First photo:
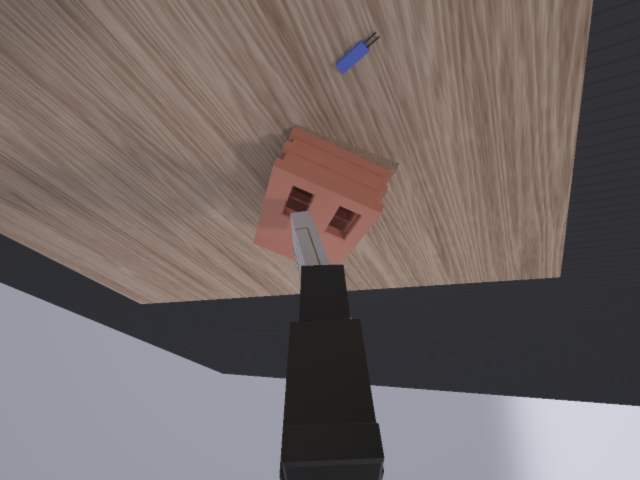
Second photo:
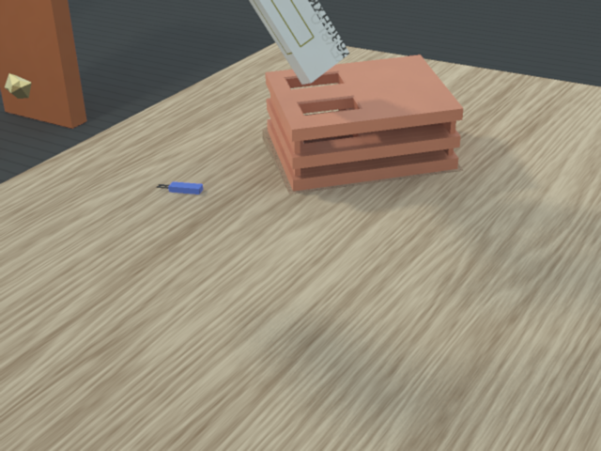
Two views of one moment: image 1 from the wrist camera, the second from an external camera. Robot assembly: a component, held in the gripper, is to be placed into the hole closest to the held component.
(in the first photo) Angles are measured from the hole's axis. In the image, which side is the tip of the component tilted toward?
Left

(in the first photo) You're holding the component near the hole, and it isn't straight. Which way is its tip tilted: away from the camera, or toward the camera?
away

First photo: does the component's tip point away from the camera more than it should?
yes

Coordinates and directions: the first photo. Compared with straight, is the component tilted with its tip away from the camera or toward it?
It's tilted with its tip away from the camera.

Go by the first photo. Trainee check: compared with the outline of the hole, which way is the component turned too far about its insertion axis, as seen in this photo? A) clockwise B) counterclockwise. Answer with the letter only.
B

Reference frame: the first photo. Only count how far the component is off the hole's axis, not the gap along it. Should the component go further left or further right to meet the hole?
left

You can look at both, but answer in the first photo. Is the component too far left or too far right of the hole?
right
